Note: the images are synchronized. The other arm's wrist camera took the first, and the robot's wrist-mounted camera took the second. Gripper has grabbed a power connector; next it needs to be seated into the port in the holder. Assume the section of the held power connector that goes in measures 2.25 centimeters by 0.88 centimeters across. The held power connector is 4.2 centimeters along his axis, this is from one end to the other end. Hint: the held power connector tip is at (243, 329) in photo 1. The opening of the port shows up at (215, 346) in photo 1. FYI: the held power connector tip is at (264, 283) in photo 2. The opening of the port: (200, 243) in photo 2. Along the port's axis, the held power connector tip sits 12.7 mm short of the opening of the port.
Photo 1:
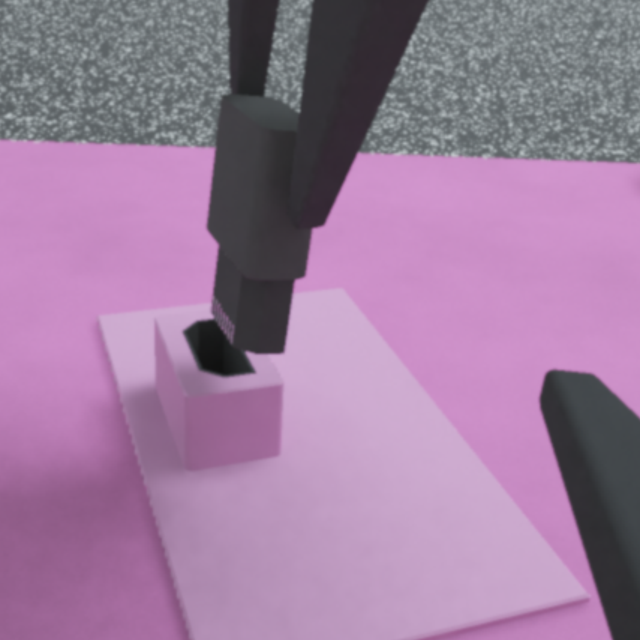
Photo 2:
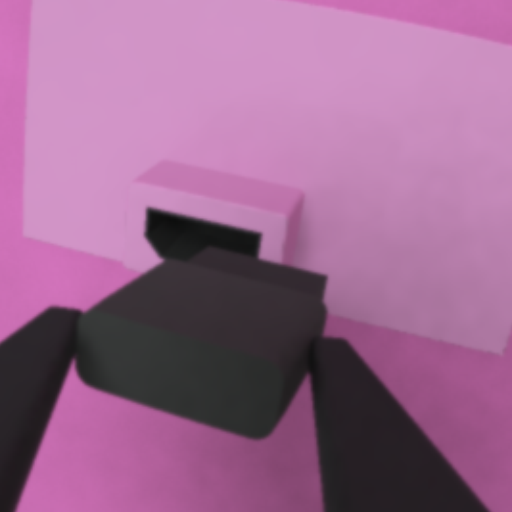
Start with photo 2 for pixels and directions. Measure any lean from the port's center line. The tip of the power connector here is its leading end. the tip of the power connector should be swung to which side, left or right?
left

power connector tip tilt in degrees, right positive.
3

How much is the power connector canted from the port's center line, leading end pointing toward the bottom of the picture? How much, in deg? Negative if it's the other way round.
7

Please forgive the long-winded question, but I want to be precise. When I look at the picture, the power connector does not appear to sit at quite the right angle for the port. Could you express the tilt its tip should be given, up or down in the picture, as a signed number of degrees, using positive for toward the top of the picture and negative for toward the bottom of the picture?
+7°
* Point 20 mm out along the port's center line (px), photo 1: (216, 259)
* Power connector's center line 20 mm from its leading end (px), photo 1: (256, 228)
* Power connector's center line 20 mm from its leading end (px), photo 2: (227, 319)
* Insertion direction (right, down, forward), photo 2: [0.27, -0.37, 0.89]
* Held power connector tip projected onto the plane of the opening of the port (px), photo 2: (279, 256)
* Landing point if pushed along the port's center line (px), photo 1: (242, 387)

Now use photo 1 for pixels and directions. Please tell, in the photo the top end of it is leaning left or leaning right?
right

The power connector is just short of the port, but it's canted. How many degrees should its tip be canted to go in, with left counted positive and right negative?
-6°

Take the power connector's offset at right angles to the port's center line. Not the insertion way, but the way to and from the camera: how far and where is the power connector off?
15.4 mm too close to the camera

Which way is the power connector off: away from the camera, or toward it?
toward
